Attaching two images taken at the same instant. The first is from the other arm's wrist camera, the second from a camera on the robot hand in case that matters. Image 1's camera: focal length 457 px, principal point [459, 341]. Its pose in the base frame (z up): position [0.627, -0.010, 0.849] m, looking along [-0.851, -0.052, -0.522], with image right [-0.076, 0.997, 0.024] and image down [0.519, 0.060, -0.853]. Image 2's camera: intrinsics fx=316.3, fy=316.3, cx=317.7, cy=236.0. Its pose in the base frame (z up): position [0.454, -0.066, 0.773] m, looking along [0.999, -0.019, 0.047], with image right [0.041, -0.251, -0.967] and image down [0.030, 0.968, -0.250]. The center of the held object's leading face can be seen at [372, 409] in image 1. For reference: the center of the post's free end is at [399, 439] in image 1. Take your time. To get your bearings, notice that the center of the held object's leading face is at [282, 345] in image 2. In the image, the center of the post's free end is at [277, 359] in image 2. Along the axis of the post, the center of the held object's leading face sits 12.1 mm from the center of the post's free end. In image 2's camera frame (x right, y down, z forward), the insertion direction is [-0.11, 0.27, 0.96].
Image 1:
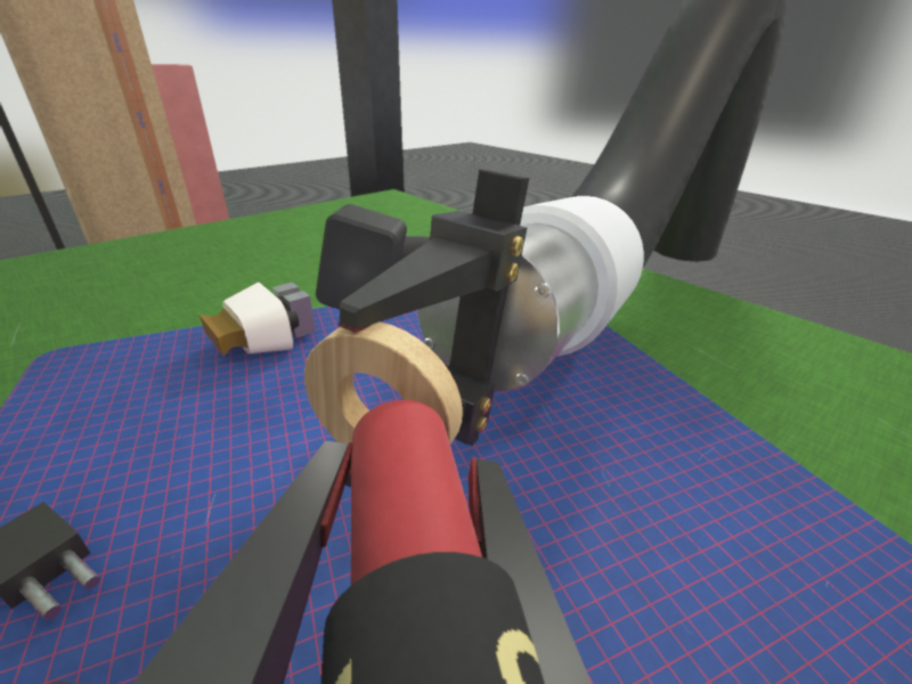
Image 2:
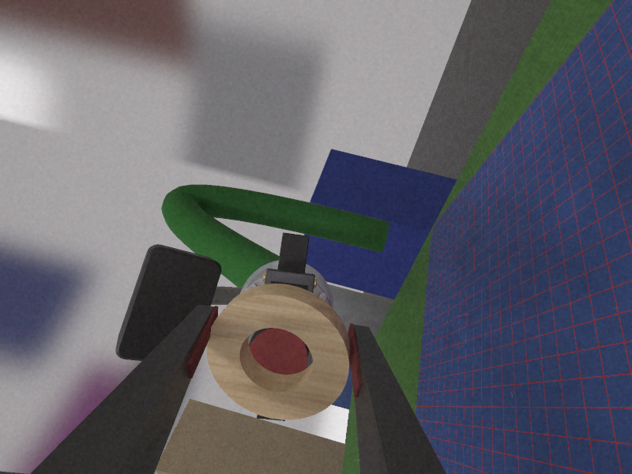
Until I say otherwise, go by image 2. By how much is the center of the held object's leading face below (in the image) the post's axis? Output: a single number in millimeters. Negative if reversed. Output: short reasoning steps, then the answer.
Leading end at [282, 345], post at [277, 359]
Gap along the axis ≈ 12.1 mm
Pushed straight on, it lands at [282, 343]
Its miss has a component of 16.0 px up in the image
Scale that way ≈ 3.27 px/mm
Offset = 16.0 / 3.27 = 4.9 mm
Answer: -4.9
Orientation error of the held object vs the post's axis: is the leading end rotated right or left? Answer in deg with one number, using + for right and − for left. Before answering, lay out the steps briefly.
Leading end at [282, 345]
10 mm back along its center line: [273, 368]
If it were straight, that would be at [282, 347]
The difference has a component of 8.3 px left
At about 3.88 px/mm, that's 8.3 / 3.88 = 2.1 mm
Its rear end leans asin(2.1 / 10) = 12° that way, so its leading end points right
Answer: 12
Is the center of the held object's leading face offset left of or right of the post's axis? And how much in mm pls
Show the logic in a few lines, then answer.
Leading end at [282, 345], post at [277, 359]
Gap along the axis ≈ 12.1 mm
Pushed straight on, it lands at [282, 343]
Its miss has a component of 4.7 px right
Scale that way ≈ 3.1 px/mm
Offset = 4.7 / 3.1 = 1.5 mm
Answer: right, 1.5 mm
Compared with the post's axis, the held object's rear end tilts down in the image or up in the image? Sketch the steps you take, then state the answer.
Leading end at [282, 345]
10 mm back along its center line: [273, 368]
If it were straight, that would be at [282, 347]
The difference has a component of 21.6 px down in the image
At about 4.11 px/mm, that's 21.6 / 4.11 = 5.3 mm
Its rear end leans asin(5.3 / 10) = 32° that way, so its leading end points up in the image
Answer: down
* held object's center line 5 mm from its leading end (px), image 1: [384, 397]
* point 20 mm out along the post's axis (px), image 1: [392, 388]
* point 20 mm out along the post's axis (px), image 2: [275, 366]
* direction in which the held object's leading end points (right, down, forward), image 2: [0.13, -0.27, 0.95]
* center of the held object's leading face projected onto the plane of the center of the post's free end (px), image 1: [375, 442]
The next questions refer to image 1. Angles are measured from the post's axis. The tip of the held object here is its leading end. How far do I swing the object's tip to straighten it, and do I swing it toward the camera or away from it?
5°, toward the camera
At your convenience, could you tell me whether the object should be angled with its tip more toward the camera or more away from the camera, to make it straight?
Toward
